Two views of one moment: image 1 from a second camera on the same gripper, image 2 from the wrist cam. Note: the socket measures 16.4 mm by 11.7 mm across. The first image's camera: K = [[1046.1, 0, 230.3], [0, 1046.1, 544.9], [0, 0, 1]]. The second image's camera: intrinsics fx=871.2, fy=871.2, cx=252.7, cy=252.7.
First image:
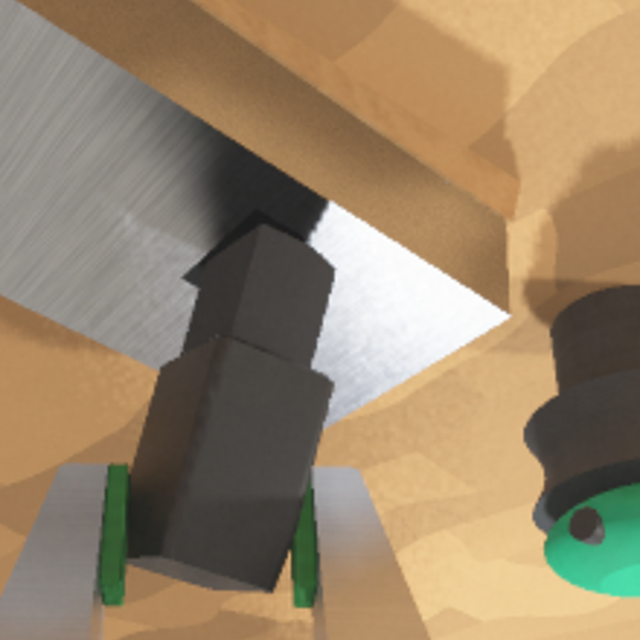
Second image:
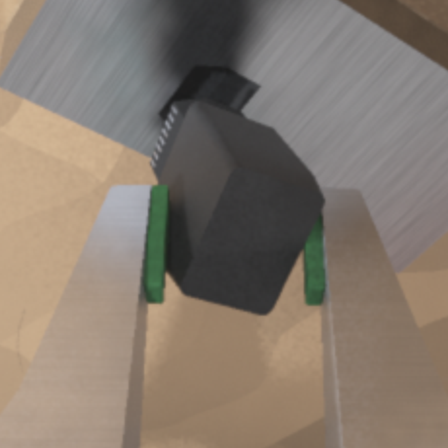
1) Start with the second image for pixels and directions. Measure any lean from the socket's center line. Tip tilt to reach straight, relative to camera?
18° toward the camera.

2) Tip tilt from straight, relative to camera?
18° away from the camera.

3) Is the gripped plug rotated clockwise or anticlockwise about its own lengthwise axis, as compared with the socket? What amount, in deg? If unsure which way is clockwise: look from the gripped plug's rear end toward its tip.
8° anticlockwise

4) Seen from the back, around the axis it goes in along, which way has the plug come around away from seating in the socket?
Counterclockwise

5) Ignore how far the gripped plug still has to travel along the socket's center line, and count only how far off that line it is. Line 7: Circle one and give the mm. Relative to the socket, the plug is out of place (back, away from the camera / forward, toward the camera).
Back, away from the camera, 5 mm

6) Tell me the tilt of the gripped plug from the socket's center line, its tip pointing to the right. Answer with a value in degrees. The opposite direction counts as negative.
-10
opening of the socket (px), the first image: (253, 266)
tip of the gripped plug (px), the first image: (274, 261)
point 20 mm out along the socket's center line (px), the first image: (240, 397)
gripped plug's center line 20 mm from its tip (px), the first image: (232, 417)
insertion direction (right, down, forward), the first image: [0.09, -0.89, 0.44]
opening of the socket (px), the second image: (205, 105)
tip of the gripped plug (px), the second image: (192, 142)
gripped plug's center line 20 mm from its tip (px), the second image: (219, 188)
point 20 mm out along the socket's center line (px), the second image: (212, 183)
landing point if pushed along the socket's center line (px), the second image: (191, 130)
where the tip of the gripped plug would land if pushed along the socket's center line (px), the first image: (276, 239)
